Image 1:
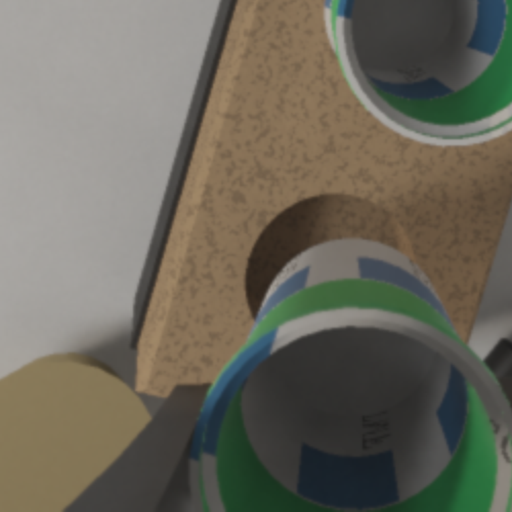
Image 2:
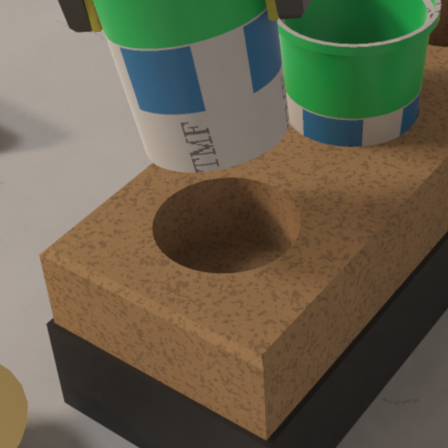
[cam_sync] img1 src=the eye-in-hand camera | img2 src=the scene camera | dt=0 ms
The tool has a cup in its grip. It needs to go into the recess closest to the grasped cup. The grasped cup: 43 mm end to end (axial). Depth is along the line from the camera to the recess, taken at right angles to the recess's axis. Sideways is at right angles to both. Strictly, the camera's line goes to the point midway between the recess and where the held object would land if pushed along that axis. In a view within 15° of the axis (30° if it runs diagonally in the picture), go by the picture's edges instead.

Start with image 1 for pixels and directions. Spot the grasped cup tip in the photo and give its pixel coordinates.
(352, 329)
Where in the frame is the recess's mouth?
(331, 278)
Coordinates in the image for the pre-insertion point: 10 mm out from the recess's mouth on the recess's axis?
(342, 300)
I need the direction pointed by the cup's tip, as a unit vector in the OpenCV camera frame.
[0.03, -0.03, 1.00]
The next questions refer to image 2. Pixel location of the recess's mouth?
(226, 222)
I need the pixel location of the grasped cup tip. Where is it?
(216, 133)
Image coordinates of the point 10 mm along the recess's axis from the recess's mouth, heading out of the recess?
(223, 182)
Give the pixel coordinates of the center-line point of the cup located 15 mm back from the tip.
(199, 59)
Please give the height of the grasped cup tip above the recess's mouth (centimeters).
2.1
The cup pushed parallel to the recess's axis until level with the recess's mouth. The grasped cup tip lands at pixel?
(222, 222)
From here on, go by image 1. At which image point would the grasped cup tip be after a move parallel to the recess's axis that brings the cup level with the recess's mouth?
(328, 278)
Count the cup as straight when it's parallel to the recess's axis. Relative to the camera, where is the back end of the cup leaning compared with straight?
Toward the camera
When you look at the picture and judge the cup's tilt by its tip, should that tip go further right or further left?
The tip should go further left.
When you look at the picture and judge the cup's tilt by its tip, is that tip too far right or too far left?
The tip is too far right.
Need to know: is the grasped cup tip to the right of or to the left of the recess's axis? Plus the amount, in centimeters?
0.1 cm left
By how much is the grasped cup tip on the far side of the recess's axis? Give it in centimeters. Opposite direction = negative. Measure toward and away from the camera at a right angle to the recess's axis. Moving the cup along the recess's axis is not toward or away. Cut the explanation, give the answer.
0.0
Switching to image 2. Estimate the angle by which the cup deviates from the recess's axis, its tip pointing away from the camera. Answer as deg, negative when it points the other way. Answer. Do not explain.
-7
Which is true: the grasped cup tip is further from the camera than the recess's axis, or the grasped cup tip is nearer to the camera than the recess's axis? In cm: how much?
0.0 cm
